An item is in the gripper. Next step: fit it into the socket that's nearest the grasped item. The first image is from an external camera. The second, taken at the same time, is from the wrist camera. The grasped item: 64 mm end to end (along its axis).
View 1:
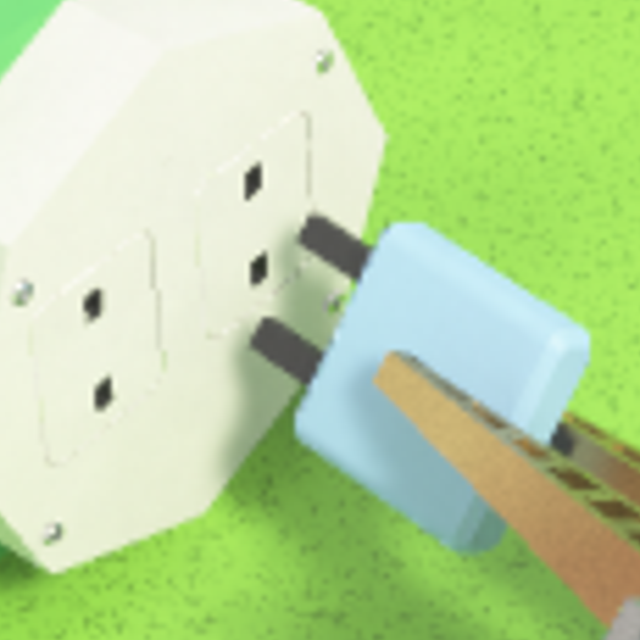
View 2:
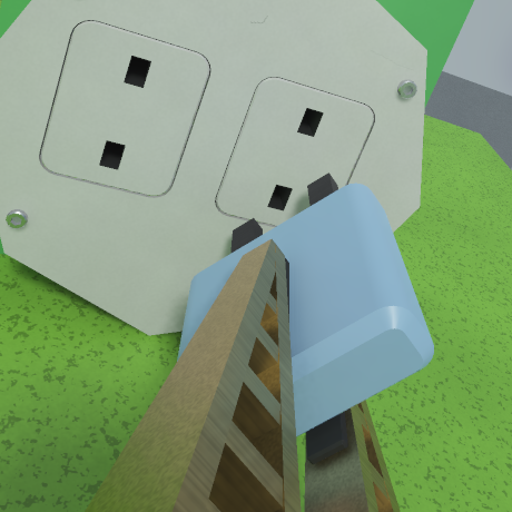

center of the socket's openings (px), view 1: (256, 225)
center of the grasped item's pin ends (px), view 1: (283, 279)
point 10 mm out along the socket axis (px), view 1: (297, 248)
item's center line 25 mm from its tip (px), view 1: (377, 343)
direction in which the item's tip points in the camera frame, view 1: [-0.70, -0.48, 0.53]
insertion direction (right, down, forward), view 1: [-0.77, -0.43, 0.48]
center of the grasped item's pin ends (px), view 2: (284, 206)
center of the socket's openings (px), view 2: (294, 160)
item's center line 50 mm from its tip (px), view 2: (293, 345)
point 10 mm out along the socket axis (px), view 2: (300, 179)
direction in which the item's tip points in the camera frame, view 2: [-0.07, -0.35, 0.94]
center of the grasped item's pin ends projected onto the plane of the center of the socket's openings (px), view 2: (281, 194)
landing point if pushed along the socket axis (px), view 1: (259, 265)
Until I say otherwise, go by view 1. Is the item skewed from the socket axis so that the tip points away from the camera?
yes
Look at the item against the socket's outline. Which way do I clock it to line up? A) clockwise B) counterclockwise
B
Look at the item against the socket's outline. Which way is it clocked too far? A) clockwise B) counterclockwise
A
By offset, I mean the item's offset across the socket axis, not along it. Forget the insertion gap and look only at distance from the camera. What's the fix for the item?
Move it toward the camera.
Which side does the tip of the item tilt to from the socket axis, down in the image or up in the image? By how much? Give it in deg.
up, 5°
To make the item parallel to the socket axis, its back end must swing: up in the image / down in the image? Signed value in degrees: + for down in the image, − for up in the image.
-5
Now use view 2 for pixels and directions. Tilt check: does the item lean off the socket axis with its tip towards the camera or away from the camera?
away
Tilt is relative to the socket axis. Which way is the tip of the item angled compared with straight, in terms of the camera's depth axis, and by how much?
Away from the camera, 3°
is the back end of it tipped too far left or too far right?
left
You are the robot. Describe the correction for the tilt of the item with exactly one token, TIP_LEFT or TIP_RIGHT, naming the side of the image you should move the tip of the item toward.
TIP_LEFT
